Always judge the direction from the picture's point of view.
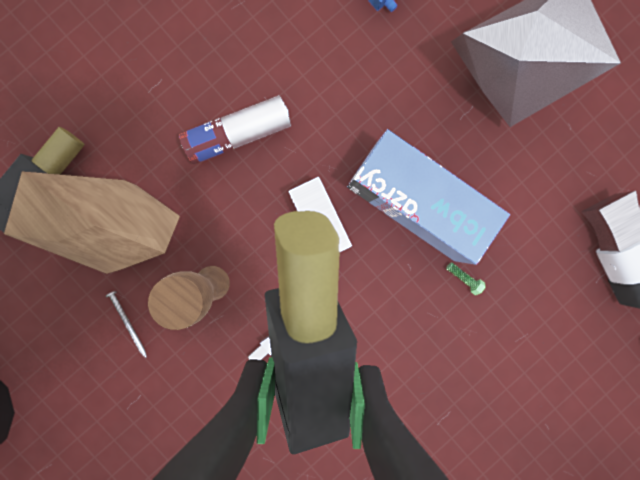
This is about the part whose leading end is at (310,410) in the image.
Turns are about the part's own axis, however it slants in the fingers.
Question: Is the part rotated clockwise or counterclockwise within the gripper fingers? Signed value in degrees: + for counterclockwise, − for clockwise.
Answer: 19
